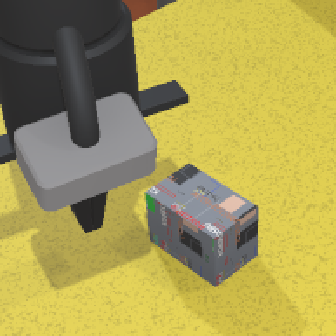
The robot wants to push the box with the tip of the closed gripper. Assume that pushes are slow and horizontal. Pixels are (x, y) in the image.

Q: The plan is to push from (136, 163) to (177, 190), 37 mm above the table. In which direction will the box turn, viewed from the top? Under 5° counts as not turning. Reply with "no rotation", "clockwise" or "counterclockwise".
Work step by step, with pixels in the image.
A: In the image, it goes mostly right.
The center of mass is at (202, 224). Projected to the push's height, it's at (201, 205).
The push's line passes through the center of mass.
Pushing right, through the center of mass, slides it with almost no turn.
Answer: no rotation
